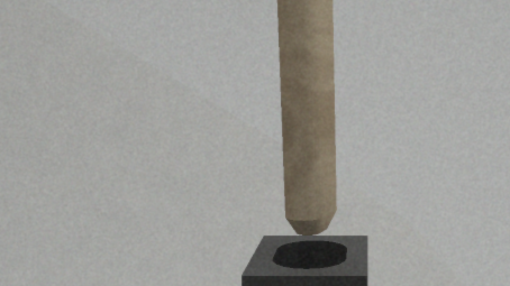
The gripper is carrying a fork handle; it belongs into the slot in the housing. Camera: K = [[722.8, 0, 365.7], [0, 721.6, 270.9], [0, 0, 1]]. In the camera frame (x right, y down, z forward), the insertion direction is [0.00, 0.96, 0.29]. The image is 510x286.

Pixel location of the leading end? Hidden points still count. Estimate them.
[312, 230]

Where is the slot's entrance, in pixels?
[310, 253]

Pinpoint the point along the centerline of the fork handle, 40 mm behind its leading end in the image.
[306, 46]

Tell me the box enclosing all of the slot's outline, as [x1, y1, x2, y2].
[272, 240, 347, 268]

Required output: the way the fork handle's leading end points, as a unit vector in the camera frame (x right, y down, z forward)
[0.01, 0.96, 0.27]

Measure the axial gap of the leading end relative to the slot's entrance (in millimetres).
4.1 mm

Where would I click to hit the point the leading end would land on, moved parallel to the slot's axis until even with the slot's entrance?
[312, 248]

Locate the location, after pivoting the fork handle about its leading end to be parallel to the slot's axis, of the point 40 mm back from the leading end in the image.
[307, 46]

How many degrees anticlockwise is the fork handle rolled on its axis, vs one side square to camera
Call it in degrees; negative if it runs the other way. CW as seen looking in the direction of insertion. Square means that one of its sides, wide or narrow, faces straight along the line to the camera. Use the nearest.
-21

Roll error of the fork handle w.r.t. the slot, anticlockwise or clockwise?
clockwise

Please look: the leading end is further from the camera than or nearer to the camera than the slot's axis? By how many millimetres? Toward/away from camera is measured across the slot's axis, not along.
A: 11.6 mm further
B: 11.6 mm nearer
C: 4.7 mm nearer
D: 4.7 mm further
D

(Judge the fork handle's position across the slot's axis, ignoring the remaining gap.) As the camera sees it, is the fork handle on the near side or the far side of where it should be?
the far side
